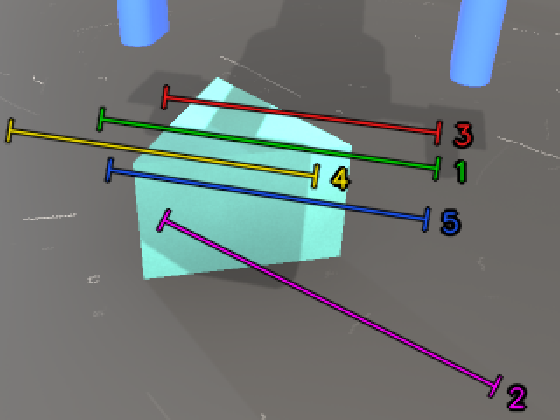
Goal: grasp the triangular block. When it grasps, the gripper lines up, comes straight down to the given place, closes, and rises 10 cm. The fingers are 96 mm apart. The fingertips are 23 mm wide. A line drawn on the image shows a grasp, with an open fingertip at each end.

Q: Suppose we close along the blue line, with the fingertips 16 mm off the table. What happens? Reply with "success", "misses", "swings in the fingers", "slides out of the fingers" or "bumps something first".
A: success
